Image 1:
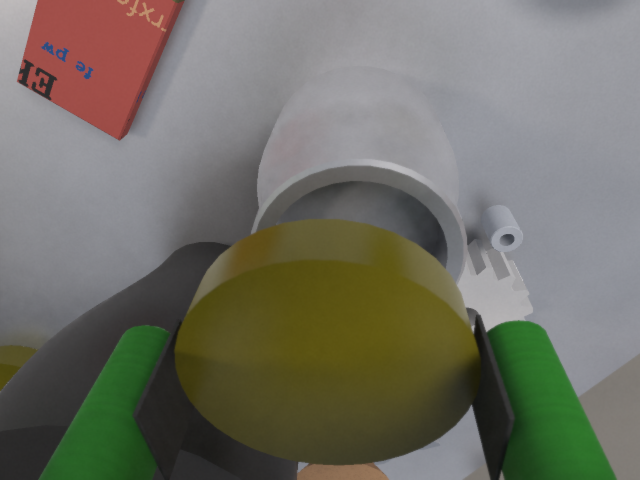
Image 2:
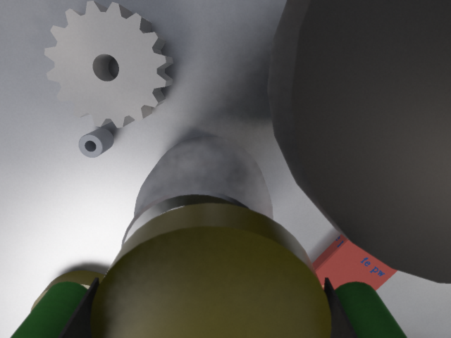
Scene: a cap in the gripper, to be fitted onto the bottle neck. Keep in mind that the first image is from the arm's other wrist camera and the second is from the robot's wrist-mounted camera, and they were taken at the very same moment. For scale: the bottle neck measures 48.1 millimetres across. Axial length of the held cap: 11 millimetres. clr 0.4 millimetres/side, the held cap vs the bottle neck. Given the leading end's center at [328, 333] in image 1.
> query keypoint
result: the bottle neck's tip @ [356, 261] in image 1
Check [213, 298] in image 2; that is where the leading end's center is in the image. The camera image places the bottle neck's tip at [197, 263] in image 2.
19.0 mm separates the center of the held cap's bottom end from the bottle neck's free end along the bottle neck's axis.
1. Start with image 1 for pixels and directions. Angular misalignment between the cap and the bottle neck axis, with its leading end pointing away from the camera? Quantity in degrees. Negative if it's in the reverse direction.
0

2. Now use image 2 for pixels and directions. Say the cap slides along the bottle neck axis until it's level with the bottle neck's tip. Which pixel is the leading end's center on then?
[215, 255]

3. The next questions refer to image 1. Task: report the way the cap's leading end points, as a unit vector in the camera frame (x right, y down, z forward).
[0.07, -0.56, 0.83]

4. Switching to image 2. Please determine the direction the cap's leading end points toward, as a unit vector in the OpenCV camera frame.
[0.00, -0.30, 0.96]

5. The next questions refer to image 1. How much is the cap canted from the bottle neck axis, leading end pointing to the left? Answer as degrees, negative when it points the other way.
0

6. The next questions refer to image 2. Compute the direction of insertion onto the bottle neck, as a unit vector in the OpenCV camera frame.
[0.00, -0.30, 0.96]

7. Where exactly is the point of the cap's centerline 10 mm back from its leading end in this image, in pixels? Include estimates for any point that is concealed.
[211, 329]

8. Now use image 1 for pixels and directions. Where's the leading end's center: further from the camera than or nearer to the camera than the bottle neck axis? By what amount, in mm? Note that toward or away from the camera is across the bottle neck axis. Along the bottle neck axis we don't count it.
3.3 mm further

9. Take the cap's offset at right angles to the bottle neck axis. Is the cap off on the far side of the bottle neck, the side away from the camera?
Yes

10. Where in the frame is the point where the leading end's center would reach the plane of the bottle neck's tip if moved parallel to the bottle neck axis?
[332, 272]

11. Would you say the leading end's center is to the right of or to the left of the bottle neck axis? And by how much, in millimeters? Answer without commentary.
5.3 mm left

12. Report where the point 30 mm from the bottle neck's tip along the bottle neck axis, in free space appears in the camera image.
[356, 368]

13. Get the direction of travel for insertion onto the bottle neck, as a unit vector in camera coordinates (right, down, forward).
[0.07, -0.56, 0.83]

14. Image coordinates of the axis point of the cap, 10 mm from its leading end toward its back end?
[325, 375]
